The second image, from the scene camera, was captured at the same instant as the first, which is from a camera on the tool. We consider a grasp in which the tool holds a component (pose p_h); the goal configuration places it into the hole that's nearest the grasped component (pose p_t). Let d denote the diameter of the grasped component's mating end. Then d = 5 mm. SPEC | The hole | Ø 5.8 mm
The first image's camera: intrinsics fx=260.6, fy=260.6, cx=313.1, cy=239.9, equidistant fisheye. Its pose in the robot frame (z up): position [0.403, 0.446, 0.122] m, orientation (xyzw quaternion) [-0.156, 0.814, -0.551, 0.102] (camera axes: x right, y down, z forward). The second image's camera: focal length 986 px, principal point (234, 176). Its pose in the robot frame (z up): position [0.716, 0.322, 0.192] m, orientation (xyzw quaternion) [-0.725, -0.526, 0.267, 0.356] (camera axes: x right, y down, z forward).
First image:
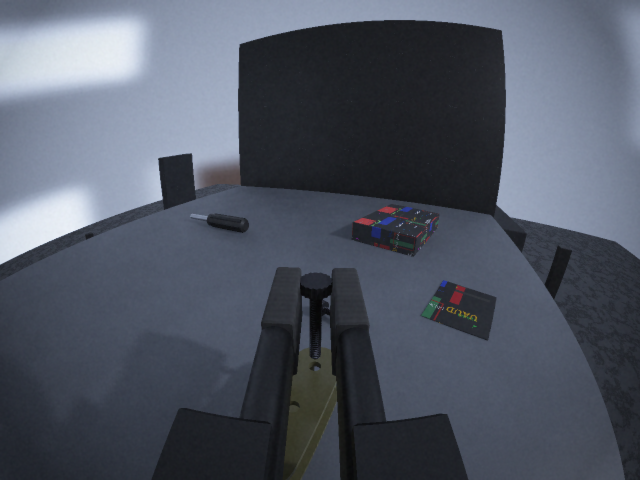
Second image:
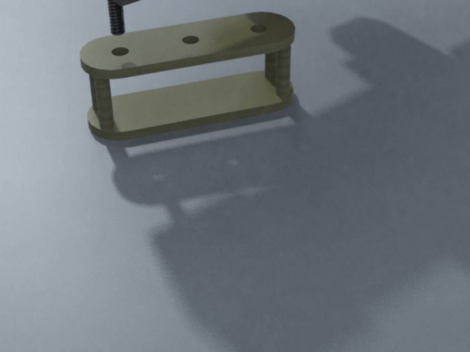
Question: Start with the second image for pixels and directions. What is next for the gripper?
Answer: It's lined up and straight, so guide it straight in.
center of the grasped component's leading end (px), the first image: (315, 355)
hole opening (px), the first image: (314, 366)
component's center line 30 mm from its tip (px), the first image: (315, 301)
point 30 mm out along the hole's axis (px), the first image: (315, 316)
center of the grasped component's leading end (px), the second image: (117, 32)
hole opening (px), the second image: (120, 51)
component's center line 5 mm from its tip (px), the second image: (116, 18)
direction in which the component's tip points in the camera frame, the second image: [0.01, 0.80, 0.61]
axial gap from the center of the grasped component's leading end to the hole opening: 7.3 mm
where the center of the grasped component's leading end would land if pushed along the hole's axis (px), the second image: (119, 51)
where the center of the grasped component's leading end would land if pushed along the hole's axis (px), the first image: (315, 366)
